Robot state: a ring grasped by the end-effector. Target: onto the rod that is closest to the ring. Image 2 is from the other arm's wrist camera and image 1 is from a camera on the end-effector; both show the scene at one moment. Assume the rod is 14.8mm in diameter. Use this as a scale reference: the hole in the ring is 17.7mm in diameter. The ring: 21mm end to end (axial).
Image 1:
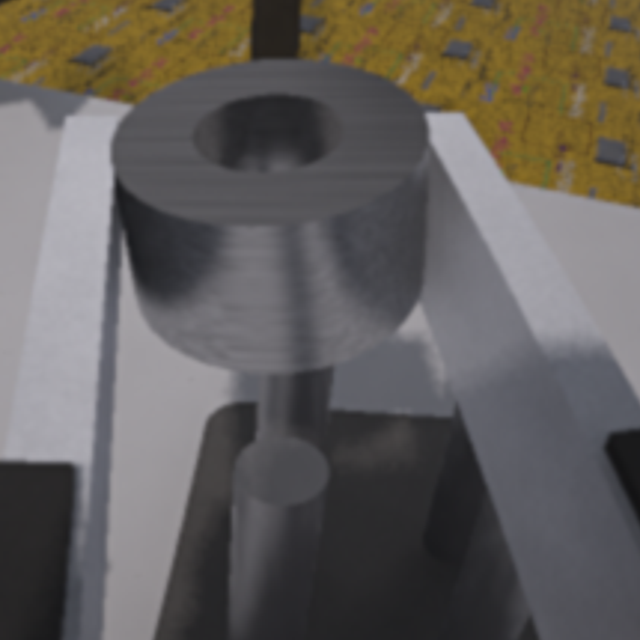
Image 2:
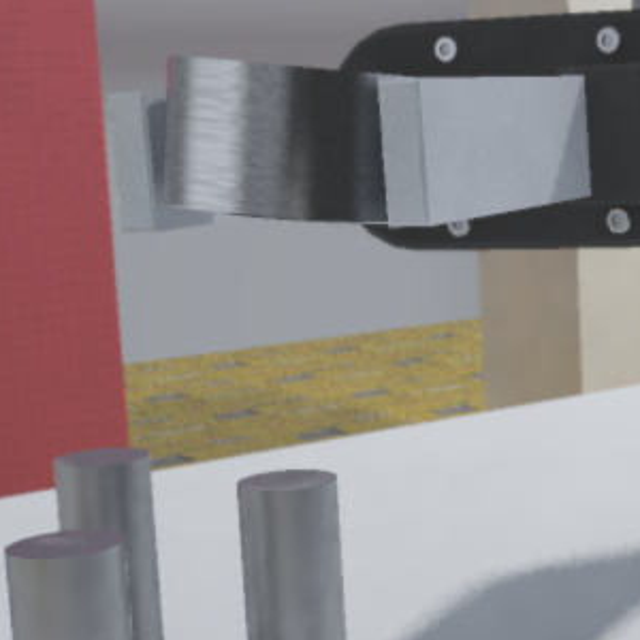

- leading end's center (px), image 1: (279, 272)
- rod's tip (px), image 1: (281, 469)
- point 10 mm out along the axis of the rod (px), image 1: (285, 425)
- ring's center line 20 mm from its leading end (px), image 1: (269, 137)
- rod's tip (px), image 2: (287, 479)
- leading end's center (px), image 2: (294, 210)
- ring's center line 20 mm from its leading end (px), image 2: (301, 74)
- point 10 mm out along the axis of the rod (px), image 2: (282, 414)
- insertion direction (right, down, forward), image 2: [0.02, 0.99, 0.16]
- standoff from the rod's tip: 40.4 mm
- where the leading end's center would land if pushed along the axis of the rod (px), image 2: (310, 477)
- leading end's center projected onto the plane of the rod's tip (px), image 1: (265, 481)
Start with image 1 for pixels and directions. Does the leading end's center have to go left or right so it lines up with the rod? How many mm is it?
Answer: right, 2.3 mm
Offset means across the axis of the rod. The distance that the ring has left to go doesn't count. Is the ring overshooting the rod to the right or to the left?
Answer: left
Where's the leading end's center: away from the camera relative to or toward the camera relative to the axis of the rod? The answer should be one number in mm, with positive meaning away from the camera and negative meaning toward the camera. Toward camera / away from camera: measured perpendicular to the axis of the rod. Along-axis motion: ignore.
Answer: -2.6
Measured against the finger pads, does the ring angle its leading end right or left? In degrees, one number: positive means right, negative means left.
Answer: +7
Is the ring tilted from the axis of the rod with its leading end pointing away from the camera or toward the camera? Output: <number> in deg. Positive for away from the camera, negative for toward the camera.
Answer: +4
